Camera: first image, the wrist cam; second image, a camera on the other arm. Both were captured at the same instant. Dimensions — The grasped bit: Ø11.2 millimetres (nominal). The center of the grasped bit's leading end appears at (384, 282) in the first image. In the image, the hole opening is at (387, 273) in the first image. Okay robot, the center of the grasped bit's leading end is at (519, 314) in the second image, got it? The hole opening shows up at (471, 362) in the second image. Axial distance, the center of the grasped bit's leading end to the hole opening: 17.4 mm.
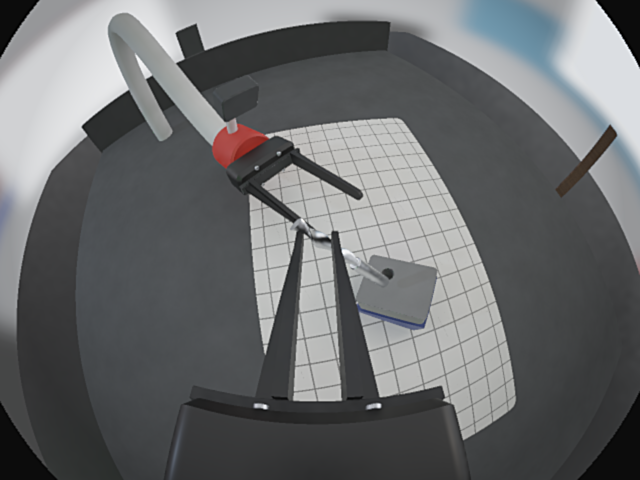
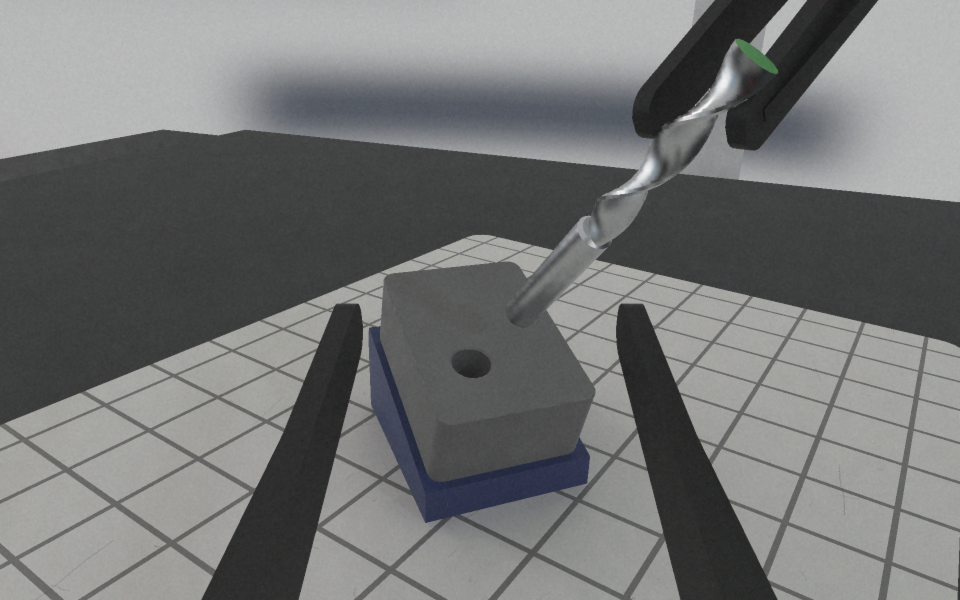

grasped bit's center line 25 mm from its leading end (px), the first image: (372, 274)
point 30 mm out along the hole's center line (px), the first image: (385, 262)
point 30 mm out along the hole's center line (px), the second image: (484, 296)
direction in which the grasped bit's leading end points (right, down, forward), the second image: [-0.38, 0.46, 0.80]
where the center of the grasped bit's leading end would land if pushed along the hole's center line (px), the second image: (510, 350)
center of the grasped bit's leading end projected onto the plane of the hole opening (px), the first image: (385, 287)
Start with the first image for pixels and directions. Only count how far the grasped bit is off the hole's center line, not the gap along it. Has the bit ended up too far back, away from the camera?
No
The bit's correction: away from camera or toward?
Away from the camera.
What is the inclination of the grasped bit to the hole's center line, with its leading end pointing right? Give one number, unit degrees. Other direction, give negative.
23
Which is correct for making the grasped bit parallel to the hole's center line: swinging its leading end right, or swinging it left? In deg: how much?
23° left
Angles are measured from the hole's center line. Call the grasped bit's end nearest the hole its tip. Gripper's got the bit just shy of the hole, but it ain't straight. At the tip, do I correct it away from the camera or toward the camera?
Away
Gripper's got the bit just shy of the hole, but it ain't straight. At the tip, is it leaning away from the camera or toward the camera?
Toward
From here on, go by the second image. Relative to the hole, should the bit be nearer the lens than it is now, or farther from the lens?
Nearer
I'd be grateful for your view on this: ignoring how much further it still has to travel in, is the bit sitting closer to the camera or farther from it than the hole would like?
farther
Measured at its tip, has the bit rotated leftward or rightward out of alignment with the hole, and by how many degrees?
Leftward, 17°
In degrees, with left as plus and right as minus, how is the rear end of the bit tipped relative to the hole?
-17°
